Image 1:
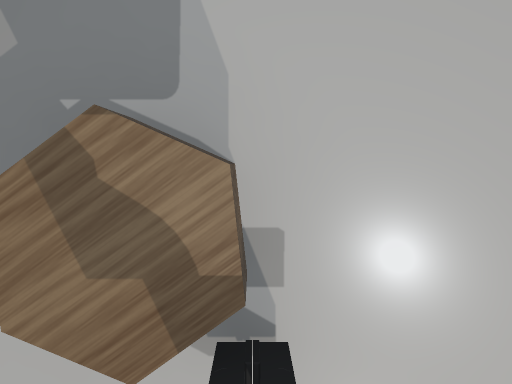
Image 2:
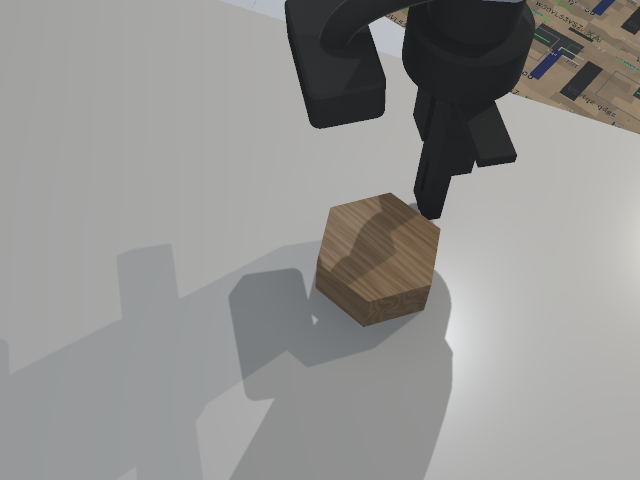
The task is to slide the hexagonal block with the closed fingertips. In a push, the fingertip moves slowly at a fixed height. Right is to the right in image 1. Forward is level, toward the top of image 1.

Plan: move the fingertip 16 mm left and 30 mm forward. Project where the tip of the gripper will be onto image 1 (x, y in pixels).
(201, 262)

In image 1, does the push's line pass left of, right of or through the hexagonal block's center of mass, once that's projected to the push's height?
Right of it

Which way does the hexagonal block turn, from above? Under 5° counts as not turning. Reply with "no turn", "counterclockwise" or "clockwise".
counterclockwise
